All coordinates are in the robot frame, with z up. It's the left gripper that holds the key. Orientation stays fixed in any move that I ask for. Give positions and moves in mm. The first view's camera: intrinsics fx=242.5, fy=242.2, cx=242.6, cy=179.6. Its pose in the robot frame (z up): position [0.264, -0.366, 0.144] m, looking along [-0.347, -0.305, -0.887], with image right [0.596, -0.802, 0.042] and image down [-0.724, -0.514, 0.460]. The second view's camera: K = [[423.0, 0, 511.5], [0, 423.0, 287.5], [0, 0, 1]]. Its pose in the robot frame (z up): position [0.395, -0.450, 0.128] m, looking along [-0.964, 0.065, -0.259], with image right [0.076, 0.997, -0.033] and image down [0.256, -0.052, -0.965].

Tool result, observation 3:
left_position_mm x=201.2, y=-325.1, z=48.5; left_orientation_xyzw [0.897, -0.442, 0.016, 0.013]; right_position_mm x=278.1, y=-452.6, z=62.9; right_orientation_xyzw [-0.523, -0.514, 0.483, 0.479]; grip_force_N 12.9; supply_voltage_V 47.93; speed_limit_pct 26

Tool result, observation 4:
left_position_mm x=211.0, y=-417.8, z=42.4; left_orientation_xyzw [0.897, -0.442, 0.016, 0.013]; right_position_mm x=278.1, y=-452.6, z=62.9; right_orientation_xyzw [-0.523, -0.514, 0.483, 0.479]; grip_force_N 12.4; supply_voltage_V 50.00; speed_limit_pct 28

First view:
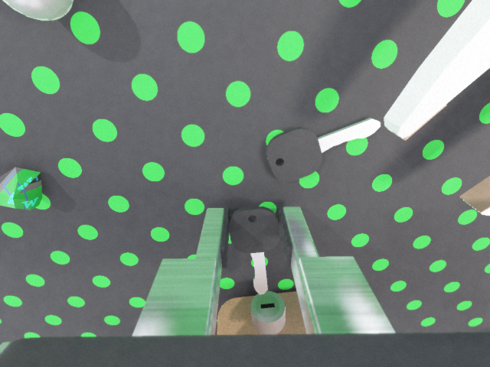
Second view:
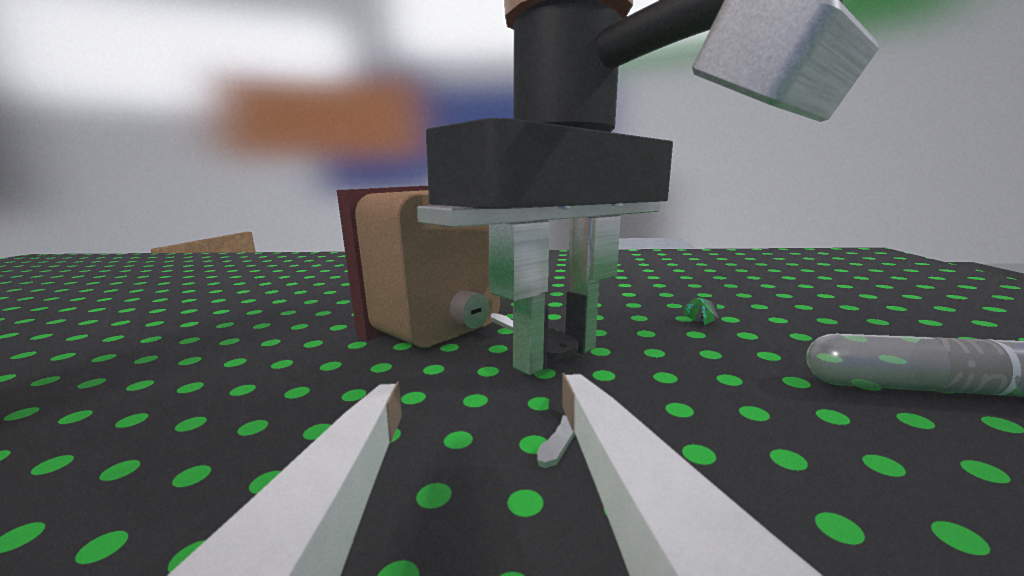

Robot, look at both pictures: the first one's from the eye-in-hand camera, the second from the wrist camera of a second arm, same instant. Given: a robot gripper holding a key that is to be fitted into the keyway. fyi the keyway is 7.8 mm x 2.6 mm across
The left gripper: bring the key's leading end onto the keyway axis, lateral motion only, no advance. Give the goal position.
x=212.8, y=-419.8, z=43.8

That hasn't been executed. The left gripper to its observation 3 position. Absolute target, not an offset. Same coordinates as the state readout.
x=201.2, y=-325.1, z=48.5

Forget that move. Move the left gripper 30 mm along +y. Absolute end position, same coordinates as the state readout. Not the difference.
x=211.0, y=-387.8, z=42.4
